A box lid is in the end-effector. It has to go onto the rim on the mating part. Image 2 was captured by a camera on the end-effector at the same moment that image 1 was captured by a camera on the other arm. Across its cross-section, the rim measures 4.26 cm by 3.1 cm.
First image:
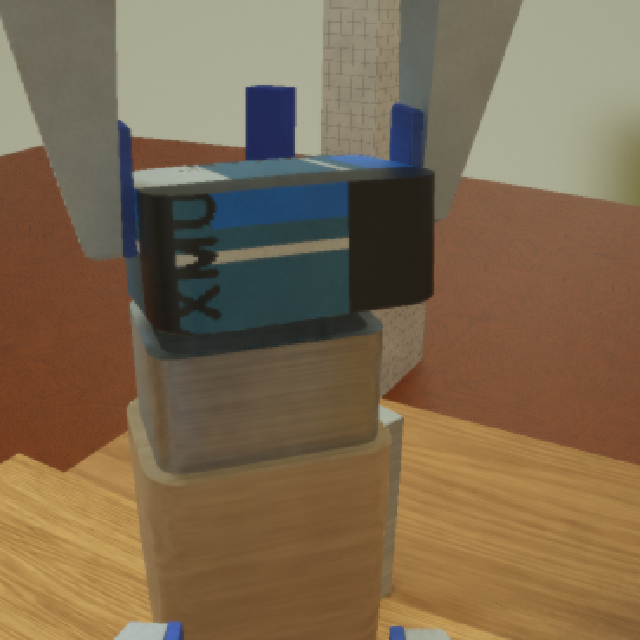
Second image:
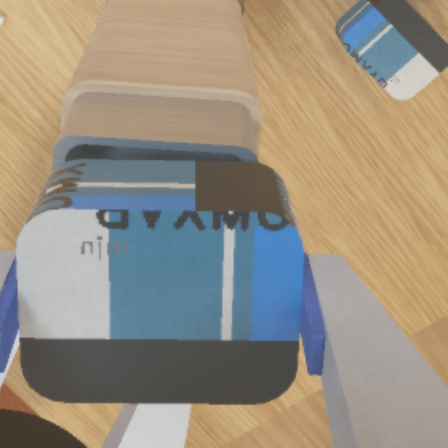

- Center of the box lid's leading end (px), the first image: [275, 291]
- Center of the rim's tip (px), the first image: [251, 313]
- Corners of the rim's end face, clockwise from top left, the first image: [126, 297], [331, 275], [391, 331], [150, 363]
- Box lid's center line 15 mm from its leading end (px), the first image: [272, 207]
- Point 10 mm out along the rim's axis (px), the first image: [251, 262]
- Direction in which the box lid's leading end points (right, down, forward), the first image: [0.02, 0.94, 0.34]
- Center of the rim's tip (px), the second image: [153, 207]
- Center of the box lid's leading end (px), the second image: [165, 246]
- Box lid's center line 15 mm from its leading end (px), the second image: [161, 288]
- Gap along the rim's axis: 6.0 mm
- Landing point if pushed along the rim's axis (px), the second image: [166, 229]
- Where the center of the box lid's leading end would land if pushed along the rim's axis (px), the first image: [275, 322]
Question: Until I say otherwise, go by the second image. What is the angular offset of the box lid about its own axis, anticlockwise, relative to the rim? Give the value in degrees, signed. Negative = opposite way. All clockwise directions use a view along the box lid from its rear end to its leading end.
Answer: 3
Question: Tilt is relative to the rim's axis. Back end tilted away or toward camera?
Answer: toward
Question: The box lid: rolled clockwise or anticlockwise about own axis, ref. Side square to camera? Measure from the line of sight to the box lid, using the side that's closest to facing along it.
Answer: Anticlockwise
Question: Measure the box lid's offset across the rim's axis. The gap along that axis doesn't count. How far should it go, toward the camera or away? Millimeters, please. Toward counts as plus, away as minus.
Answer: +5.1 mm
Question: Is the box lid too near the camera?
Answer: No
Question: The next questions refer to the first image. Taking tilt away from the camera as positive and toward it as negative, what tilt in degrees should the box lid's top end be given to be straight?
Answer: -5°
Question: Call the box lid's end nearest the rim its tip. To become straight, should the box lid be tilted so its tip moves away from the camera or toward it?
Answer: It should be tilted so its tip moves away from the camera.
